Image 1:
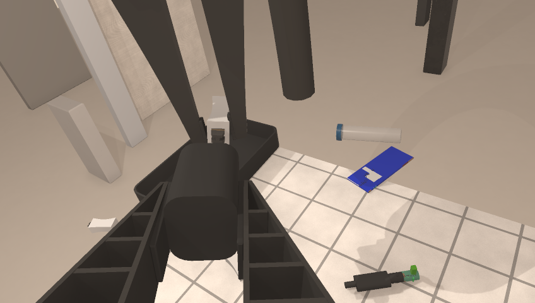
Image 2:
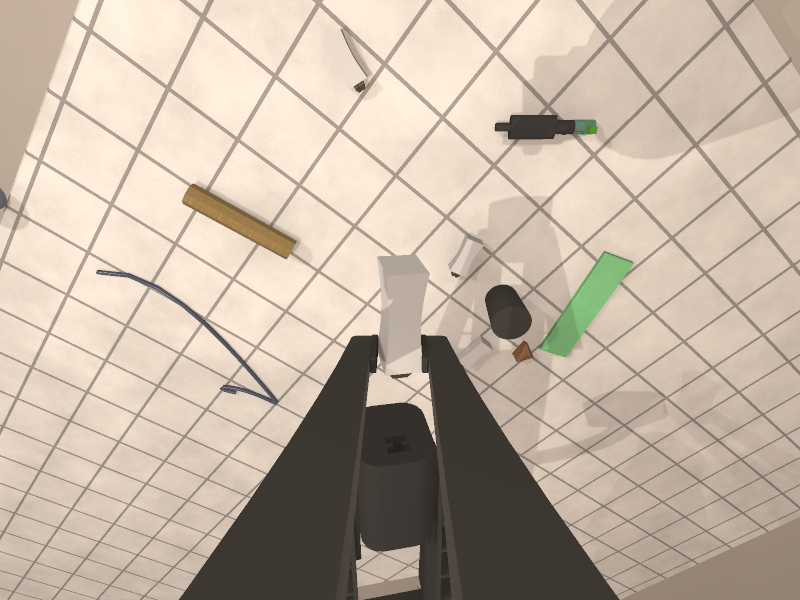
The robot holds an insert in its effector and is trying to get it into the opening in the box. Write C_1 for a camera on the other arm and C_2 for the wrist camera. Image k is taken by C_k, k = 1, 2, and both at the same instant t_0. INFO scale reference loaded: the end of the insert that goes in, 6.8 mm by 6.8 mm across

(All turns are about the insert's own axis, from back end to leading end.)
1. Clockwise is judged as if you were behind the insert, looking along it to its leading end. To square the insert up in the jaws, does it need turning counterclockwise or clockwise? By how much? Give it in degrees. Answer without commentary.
clockwise, 12 degrees
